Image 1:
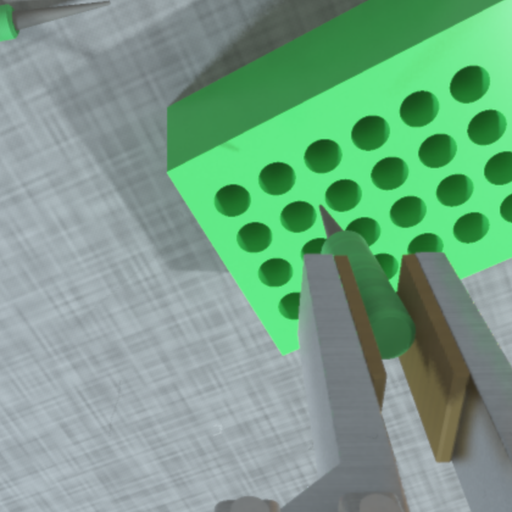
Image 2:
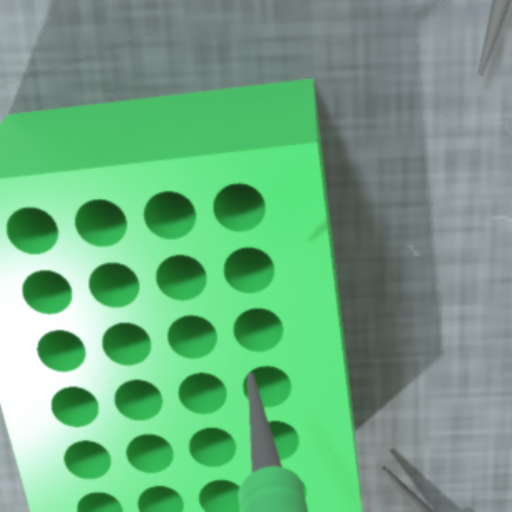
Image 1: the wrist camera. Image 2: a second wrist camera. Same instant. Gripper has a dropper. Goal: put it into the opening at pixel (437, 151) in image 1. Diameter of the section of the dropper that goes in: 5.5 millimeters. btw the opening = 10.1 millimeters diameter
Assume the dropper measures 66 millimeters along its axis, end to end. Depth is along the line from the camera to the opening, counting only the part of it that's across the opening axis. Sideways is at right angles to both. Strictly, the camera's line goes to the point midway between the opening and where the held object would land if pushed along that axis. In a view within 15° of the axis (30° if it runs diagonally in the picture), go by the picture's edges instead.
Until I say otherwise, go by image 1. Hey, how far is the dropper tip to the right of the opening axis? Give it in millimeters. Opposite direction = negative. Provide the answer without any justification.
-31.4

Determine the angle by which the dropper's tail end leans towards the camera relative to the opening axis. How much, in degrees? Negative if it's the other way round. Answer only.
7.9

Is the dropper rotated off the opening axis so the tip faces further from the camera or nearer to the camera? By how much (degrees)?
7.9° further
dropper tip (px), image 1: [320, 206]
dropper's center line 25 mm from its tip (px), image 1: [340, 245]
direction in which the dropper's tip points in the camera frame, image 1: [-0.02, -0.39, 0.92]
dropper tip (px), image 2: [250, 375]
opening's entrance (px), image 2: [212, 447]
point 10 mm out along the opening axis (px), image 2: [208, 478]
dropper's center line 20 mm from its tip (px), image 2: [263, 451]
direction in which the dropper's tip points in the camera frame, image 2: [-0.15, -0.42, 0.89]
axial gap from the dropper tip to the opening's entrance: 23.4 mm
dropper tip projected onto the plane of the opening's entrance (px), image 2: [255, 310]
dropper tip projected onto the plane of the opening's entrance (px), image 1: [307, 163]

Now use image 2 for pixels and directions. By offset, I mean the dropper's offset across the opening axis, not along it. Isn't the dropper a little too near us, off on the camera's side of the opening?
Yes

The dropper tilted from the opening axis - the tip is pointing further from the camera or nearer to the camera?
nearer

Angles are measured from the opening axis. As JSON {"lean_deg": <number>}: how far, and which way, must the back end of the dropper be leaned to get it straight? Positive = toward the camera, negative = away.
{"lean_deg": 3.1}
